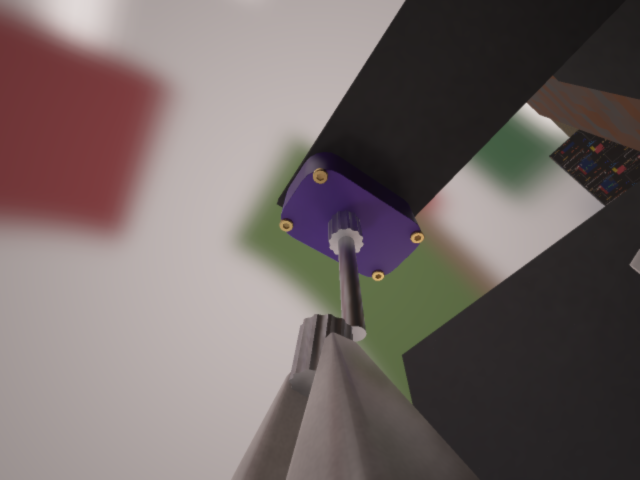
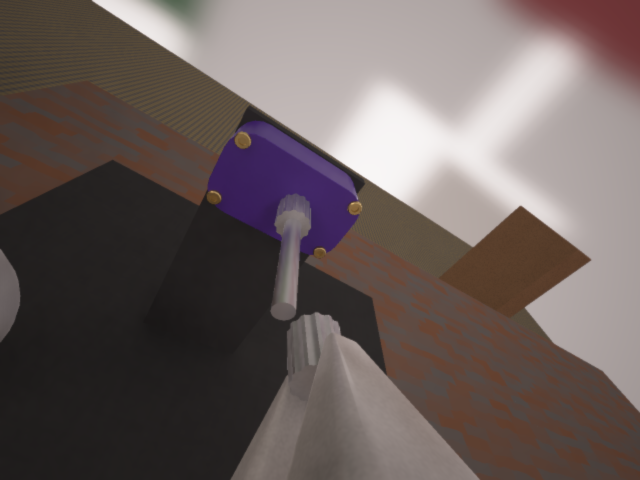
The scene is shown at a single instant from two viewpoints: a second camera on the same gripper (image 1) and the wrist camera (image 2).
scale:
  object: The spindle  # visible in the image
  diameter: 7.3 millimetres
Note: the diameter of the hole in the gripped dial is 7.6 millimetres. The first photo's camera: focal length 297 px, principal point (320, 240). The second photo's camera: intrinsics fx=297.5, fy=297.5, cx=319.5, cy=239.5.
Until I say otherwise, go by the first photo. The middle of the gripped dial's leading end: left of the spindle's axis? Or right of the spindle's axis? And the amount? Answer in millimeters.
left, 8.3 mm

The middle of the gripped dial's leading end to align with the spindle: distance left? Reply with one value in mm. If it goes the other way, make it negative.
-8.3

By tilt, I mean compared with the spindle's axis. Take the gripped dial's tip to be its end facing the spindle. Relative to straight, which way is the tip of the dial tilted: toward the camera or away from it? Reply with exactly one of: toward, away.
toward

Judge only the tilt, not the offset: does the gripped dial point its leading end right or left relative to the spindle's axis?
right

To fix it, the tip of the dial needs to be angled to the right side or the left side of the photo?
It needs to be angled to the left side.

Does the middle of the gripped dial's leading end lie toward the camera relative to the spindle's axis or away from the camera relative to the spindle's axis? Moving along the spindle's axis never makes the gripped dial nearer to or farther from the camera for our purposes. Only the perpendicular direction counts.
toward

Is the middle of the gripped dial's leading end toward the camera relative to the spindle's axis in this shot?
yes
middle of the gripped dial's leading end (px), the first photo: (326, 330)
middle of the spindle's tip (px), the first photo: (354, 334)
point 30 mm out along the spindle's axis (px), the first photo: (364, 444)
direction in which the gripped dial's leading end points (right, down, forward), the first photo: [0.12, -0.60, 0.79]
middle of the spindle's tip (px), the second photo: (283, 311)
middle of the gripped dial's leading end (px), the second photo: (313, 332)
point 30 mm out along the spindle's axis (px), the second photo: (271, 421)
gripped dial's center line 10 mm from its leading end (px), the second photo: (317, 361)
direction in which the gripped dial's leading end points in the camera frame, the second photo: [-0.12, -0.50, 0.86]
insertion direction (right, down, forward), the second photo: [-0.02, -0.55, 0.84]
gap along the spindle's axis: 3.2 mm
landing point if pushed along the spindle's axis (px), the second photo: (313, 323)
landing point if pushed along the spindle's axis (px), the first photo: (326, 322)
